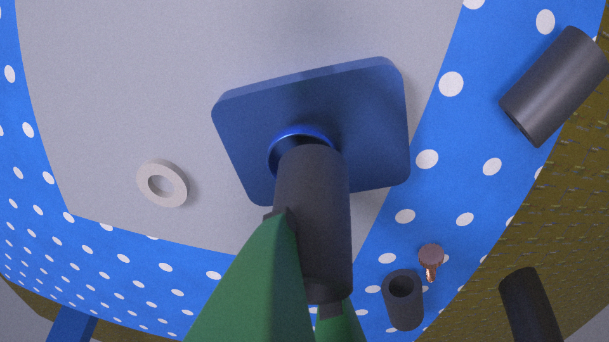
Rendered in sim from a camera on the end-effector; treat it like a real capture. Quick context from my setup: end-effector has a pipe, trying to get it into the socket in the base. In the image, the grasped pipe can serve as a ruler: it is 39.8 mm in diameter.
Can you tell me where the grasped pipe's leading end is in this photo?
(313, 169)

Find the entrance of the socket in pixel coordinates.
(301, 164)

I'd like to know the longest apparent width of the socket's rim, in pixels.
67

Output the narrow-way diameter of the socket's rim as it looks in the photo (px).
54

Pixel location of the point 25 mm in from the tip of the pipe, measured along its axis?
(311, 205)

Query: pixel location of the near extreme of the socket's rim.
(303, 135)

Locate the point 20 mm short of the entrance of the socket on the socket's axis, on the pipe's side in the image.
(299, 185)

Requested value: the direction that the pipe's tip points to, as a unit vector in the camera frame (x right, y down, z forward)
[0.05, -0.75, 0.66]

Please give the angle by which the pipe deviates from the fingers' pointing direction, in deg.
13

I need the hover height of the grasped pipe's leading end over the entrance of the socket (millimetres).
10.4

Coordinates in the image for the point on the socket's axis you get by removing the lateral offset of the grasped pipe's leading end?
(300, 174)

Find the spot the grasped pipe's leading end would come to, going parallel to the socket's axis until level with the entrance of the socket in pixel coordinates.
(313, 158)

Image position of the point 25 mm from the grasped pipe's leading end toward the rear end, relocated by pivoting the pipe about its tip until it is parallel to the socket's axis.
(311, 198)

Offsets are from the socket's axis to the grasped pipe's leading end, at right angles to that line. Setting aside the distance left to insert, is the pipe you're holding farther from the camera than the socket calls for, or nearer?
Nearer

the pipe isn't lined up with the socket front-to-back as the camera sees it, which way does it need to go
back, away from the camera

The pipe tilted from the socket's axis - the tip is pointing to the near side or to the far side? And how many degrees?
11 degrees to the near side

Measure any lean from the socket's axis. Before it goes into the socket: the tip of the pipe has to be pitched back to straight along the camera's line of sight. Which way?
Away from the lens

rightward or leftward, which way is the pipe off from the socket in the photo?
rightward

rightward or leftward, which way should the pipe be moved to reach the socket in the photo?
leftward
